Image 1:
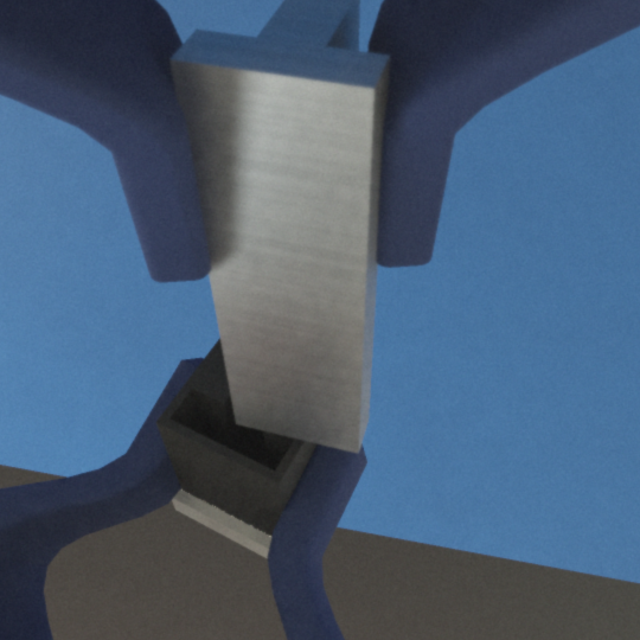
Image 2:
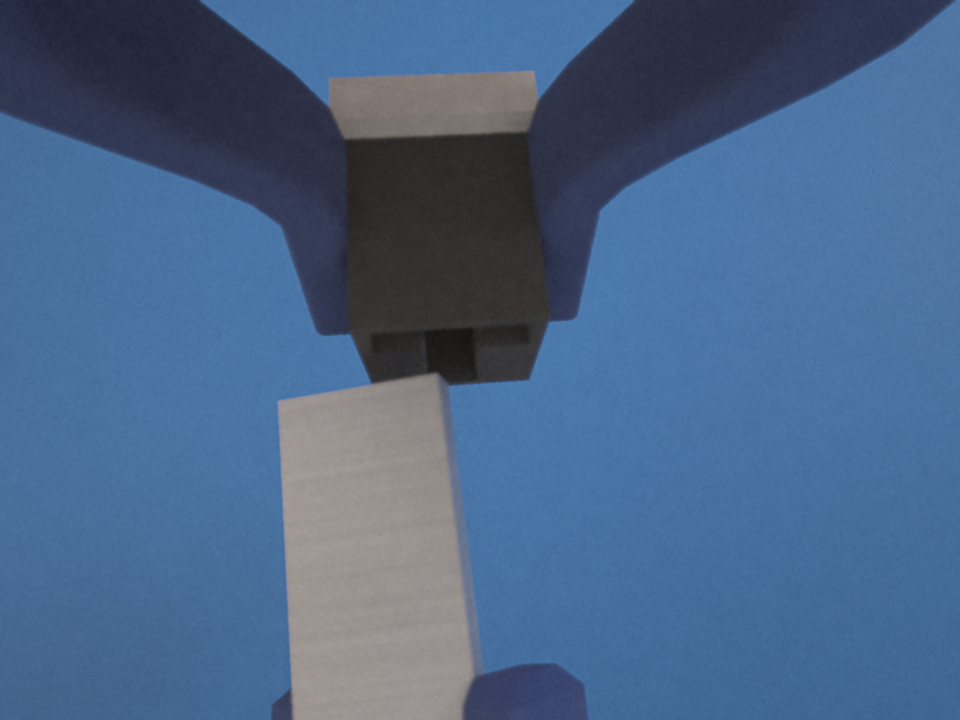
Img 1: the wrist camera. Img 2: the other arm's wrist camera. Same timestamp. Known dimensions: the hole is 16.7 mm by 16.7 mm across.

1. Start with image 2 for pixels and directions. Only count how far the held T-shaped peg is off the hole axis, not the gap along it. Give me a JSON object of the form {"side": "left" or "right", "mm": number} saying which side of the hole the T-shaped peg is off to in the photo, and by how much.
{"side": "left", "mm": 8}
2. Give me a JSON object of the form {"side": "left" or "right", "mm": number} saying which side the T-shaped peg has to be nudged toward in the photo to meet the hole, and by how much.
{"side": "right", "mm": 8}
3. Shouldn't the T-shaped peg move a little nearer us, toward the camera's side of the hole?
Yes
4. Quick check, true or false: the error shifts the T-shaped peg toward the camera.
False
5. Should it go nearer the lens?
Yes
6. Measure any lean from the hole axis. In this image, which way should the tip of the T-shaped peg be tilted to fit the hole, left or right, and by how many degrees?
Right, 3 degrees
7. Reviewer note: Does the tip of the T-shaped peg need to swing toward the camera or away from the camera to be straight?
The tip needs to swing 4° away from the camera.
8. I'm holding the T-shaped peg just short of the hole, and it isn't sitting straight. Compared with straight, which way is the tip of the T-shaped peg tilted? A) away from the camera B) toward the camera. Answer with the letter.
B
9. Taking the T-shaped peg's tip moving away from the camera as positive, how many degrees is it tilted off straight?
-4°
